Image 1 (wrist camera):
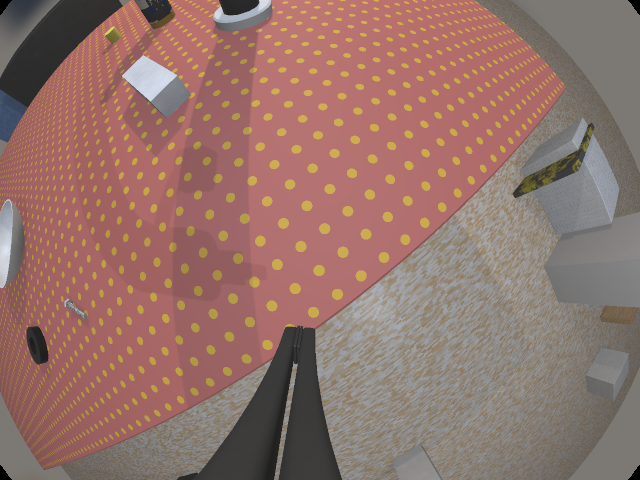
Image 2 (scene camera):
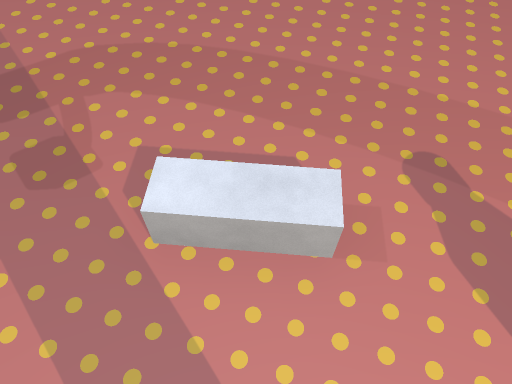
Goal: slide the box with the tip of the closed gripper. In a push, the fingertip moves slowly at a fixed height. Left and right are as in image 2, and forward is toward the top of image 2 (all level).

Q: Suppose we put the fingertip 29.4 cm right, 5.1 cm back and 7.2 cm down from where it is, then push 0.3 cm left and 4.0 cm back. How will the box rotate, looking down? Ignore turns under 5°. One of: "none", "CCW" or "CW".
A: CCW
